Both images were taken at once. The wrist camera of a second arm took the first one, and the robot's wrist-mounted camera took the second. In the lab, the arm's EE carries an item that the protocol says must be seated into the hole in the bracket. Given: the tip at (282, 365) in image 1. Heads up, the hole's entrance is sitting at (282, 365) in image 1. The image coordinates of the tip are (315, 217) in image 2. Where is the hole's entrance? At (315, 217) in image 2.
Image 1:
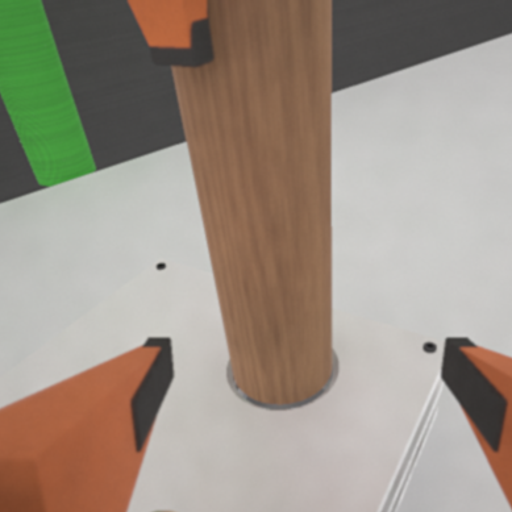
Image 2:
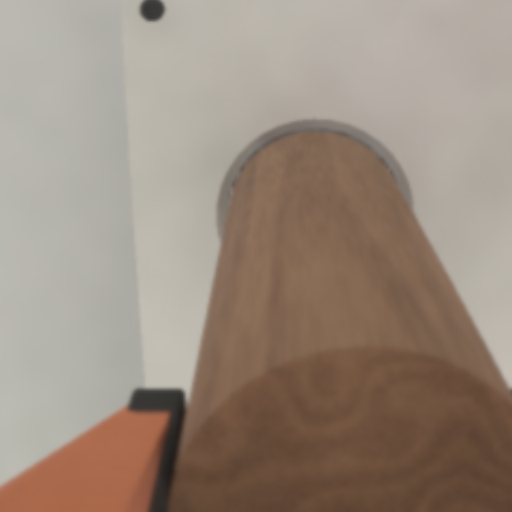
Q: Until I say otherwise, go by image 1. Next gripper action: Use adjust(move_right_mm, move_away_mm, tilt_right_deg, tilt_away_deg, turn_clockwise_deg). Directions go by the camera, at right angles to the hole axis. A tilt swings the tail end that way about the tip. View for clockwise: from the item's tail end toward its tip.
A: adjust(0.0, 0.0, 0, 0, 0)
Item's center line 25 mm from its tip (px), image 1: (276, 303)
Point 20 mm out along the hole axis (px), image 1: (277, 317)
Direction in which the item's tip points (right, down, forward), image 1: [0.08, 0.77, 0.64]
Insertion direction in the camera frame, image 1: [0.08, 0.77, 0.63]
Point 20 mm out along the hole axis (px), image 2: (319, 245)
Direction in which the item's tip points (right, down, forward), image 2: [0.00, -0.34, 0.94]
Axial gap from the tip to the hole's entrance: 0.3 mm
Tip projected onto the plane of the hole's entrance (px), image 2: (315, 217)
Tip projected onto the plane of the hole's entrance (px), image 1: (282, 365)
